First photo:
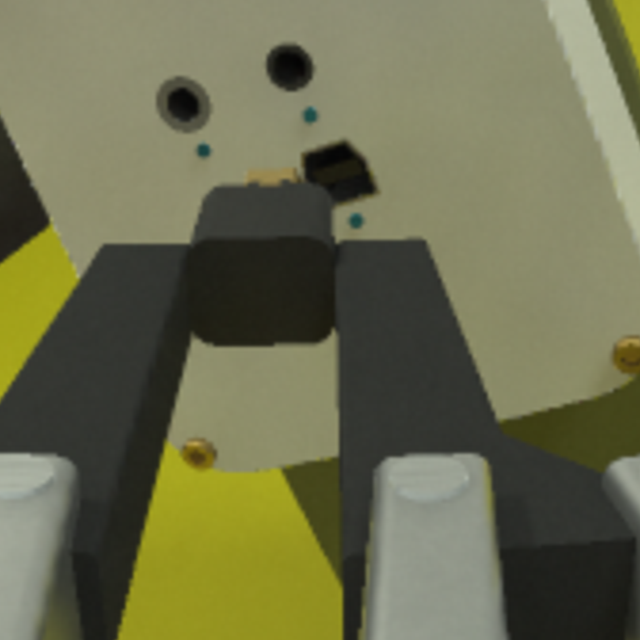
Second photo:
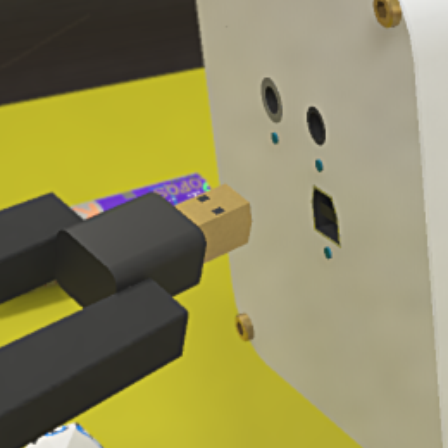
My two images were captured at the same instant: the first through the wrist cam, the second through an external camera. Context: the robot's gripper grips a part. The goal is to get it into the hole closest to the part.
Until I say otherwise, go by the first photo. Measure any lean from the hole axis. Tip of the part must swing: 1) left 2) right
2
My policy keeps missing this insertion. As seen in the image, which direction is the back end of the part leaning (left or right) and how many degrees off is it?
Right, 15 degrees
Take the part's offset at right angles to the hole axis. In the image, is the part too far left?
Yes
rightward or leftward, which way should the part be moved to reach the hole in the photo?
rightward
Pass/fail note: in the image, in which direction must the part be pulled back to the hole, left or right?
Right
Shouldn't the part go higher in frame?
No
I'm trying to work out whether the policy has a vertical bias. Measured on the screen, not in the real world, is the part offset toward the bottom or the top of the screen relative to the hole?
Top
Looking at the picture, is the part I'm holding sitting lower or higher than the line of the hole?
higher
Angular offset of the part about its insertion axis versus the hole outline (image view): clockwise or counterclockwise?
clockwise
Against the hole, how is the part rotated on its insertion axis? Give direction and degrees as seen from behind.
Clockwise 22°
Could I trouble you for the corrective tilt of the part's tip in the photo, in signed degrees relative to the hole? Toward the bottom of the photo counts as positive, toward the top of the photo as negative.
-7°
